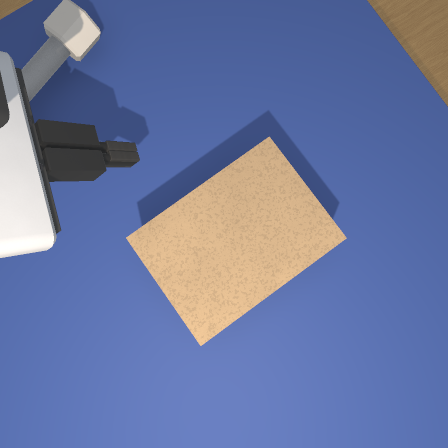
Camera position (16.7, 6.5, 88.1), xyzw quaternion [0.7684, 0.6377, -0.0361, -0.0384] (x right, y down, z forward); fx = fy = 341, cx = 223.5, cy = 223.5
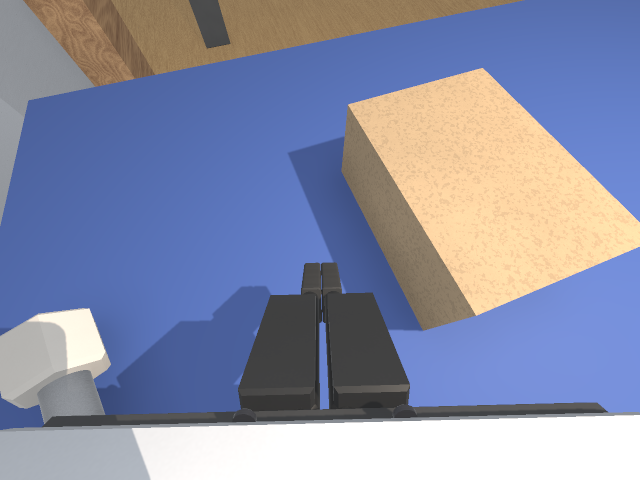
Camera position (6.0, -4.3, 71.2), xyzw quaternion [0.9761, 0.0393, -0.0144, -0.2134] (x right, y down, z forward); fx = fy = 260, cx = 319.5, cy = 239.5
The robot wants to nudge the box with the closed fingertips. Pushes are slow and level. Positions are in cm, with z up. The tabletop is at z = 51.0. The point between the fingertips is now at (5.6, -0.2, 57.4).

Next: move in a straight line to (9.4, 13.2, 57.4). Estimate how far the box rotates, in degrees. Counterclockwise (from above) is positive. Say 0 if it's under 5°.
-21

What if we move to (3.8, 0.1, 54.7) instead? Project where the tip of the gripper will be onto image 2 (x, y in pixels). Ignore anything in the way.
(293, 282)

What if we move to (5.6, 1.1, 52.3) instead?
(323, 278)

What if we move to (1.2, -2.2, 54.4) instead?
(249, 314)

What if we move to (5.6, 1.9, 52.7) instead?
(323, 267)

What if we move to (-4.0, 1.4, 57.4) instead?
(161, 238)

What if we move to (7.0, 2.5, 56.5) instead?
(347, 240)

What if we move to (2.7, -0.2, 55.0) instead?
(276, 284)

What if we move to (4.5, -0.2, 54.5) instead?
(303, 288)
